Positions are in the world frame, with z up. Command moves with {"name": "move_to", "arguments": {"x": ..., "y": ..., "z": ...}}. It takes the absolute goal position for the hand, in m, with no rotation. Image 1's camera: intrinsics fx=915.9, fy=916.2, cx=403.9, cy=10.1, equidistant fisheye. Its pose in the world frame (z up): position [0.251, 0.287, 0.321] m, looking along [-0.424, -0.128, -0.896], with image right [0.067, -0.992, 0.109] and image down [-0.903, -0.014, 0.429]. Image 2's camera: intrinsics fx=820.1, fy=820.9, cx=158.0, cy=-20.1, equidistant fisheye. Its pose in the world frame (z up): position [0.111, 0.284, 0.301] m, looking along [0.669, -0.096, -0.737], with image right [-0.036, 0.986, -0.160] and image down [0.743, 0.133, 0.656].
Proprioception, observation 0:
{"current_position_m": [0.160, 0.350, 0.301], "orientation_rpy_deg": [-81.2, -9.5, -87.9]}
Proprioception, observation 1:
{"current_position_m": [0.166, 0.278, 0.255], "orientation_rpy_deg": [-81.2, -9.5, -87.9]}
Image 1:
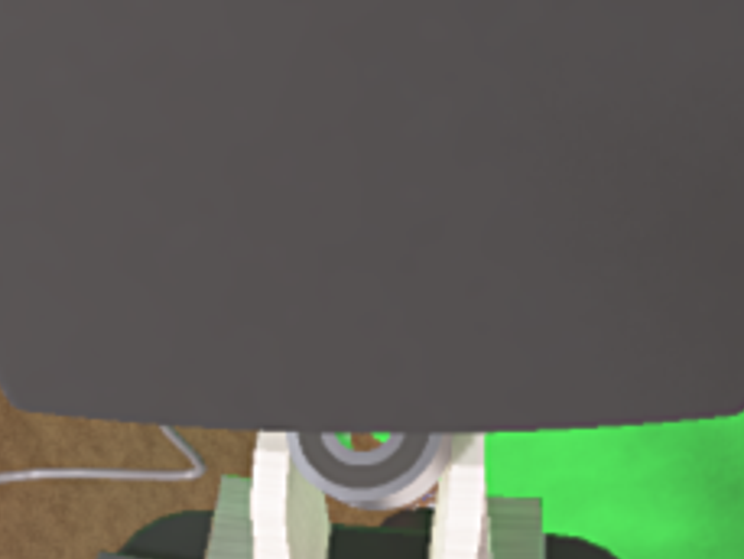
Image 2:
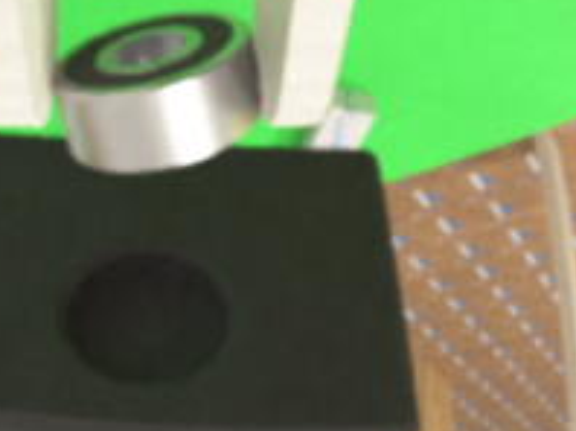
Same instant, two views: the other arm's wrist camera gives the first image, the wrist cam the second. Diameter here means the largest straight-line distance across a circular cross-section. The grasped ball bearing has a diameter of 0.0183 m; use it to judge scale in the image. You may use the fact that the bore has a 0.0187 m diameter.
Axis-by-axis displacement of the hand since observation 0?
[0.006, -0.072, -0.046]
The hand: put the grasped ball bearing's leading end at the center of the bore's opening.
{"name": "move_to", "arguments": {"x": 0.193, "y": 0.278, "z": 0.261}}
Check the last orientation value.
[-81.2, -9.5, -87.9]
